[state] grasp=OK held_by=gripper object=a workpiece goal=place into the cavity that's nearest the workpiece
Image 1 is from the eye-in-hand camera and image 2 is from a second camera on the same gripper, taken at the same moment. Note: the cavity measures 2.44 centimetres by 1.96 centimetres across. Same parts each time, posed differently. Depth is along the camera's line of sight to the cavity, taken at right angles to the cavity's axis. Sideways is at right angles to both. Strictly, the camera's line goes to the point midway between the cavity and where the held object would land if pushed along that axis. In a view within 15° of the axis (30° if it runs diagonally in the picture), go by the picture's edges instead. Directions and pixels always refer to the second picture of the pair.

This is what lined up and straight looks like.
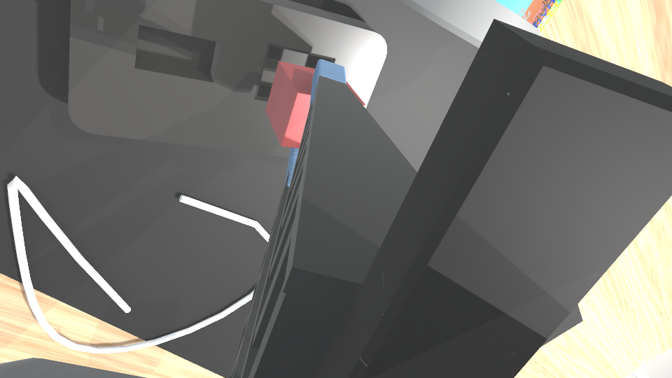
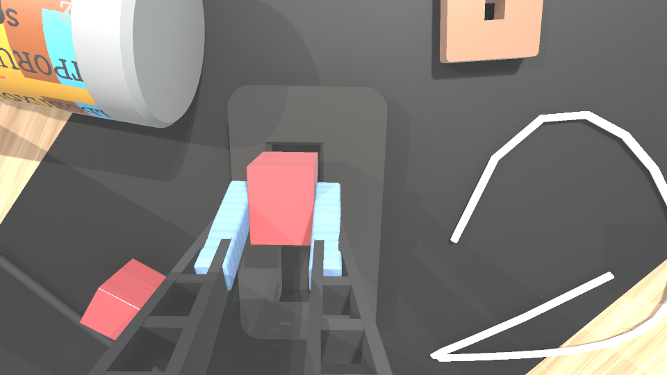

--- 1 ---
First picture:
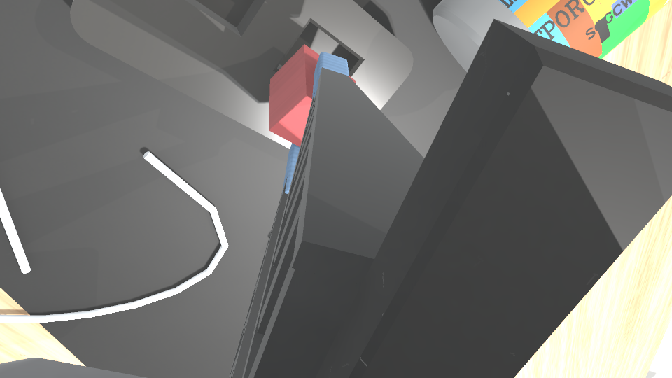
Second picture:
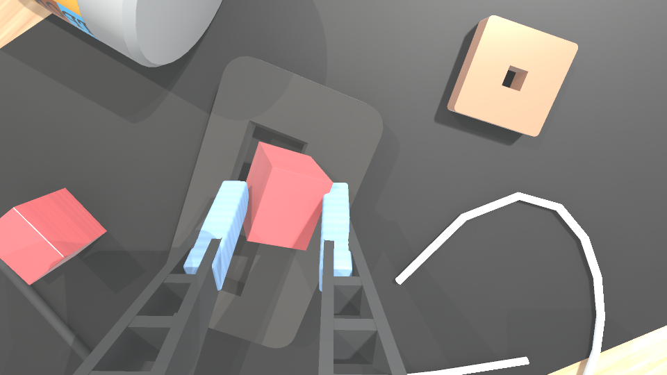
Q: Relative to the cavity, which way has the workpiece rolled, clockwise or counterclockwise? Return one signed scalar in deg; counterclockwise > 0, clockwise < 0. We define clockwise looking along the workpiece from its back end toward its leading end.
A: 0.6

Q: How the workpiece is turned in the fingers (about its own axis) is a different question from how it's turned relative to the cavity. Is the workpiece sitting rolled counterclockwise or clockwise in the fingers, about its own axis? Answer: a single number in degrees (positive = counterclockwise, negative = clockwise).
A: -21.5

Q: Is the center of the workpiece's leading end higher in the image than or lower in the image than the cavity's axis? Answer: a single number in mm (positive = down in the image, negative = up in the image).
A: 3.5

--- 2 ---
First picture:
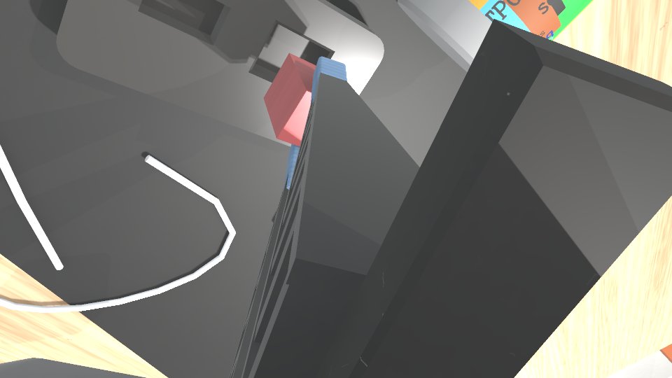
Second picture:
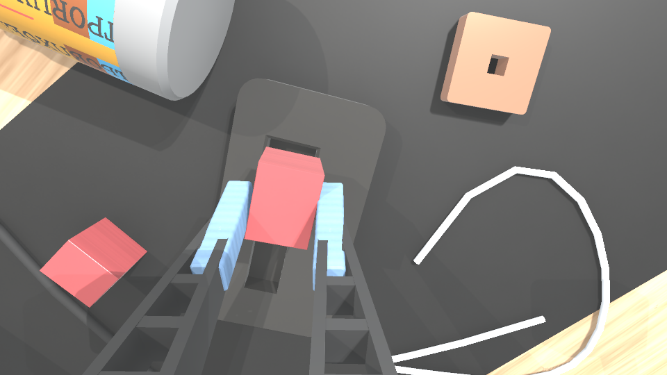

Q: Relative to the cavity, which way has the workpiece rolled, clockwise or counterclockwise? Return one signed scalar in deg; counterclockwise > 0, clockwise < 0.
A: 0.8

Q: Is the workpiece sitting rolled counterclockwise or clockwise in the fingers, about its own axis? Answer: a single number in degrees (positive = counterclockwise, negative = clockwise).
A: -12.4

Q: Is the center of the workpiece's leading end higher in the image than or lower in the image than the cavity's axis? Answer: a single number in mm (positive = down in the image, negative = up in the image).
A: -0.5

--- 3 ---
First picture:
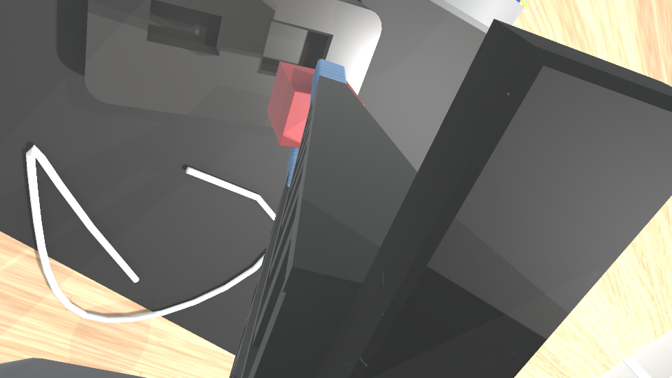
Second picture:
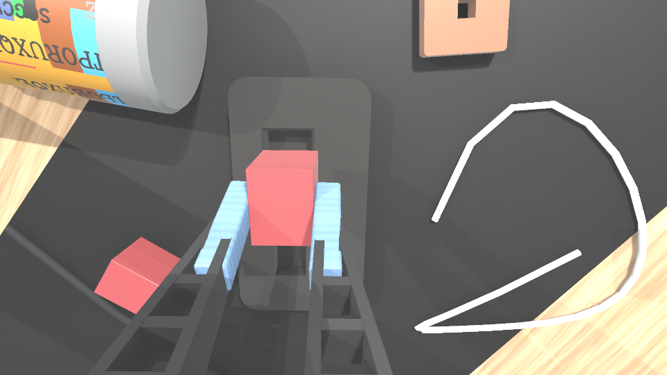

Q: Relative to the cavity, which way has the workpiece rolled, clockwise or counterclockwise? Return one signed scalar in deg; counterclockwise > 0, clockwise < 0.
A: 0.6

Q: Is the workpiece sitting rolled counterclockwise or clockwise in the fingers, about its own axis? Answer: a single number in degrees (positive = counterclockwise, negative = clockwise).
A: 0.6

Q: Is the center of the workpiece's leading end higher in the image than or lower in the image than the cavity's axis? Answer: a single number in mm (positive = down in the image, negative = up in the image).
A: 2.6

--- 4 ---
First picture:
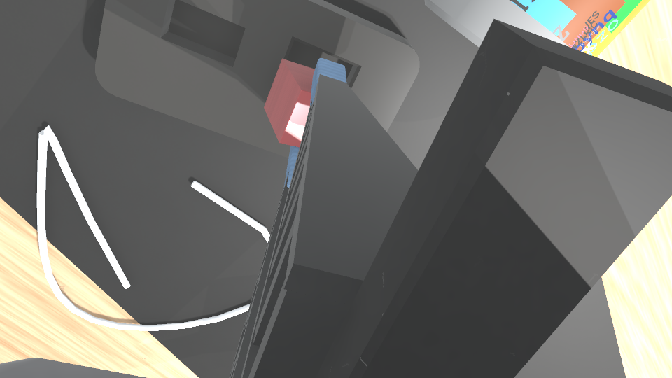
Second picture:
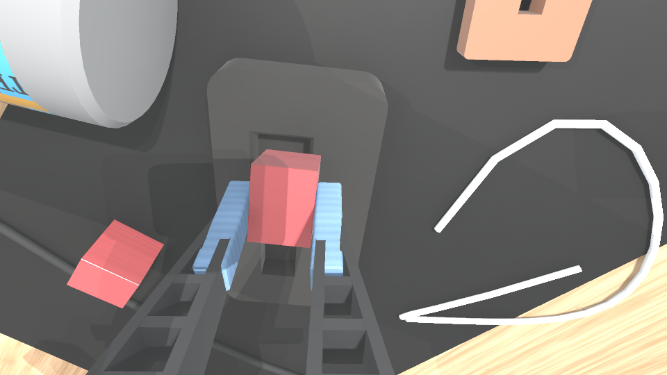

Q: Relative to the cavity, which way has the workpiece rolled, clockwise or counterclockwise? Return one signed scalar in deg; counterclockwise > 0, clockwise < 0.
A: -0.4

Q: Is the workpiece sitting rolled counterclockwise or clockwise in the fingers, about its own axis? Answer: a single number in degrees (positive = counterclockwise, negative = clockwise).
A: -5.5

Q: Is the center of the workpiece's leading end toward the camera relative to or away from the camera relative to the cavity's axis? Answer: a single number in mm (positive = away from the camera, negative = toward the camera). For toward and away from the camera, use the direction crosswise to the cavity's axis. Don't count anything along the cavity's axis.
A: 2.4
